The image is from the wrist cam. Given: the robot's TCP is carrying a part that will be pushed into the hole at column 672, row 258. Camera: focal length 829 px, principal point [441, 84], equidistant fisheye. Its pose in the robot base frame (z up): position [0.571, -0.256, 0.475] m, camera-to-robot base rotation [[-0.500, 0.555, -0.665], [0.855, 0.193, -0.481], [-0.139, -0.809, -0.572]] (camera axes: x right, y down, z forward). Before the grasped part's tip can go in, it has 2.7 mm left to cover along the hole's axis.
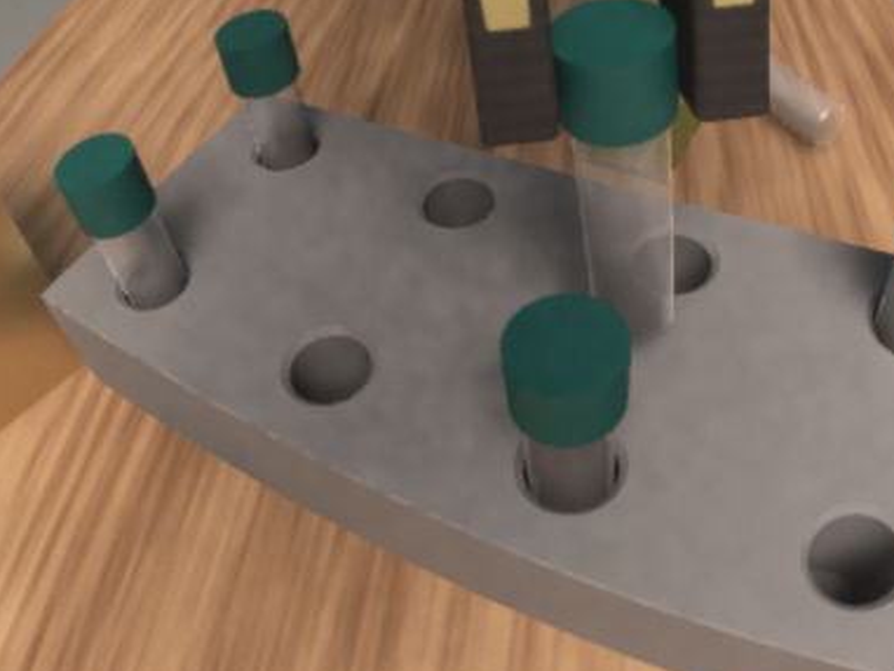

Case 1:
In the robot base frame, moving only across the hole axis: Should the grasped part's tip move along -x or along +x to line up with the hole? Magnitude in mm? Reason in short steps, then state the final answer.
Move right ≈ 5.4 mm, along [-0.29, 0.96, 0.00]
Move farther from the camera ≈ 14.4 mm, along [-0.96, -0.29, 0.00]
x: 5.4 × -0.29 + 14.4 × -0.96 = -15.4 mm
=> -x, 15.4 mm

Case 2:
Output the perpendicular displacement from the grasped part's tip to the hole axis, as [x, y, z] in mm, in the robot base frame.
[-15.3, 1.0, 0.0]

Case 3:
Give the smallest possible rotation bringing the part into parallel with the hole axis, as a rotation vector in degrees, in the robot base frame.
[-3, -2, 0]

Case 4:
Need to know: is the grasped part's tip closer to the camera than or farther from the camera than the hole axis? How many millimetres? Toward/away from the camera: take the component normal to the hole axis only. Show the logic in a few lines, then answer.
Tip at [633, 317], hole at [672, 258]
Gap along the axis ≈ 2.7 mm
Pushed straight in, it lands at [633, 328]
Its miss has a component of 71.2 px closer to the camera
Scale that way ≈ 4.95 px/mm
Offset = 71.2 / 4.95 = 14.4 mm
=> closer, 14.4 mm

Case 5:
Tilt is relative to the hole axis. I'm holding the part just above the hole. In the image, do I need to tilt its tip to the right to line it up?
No

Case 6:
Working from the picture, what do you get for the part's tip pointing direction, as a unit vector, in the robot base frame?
[-0.03, 0.05, -1.00]
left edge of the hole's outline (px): [633, 257]
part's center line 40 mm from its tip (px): [617, 101]
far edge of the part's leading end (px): [636, 289]
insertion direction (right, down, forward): [0.14, 0.81, 0.57]
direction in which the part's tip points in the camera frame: [0.20, 0.80, 0.56]
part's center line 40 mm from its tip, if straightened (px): [639, 98]
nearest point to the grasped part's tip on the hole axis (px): [673, 247]
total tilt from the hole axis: 4°
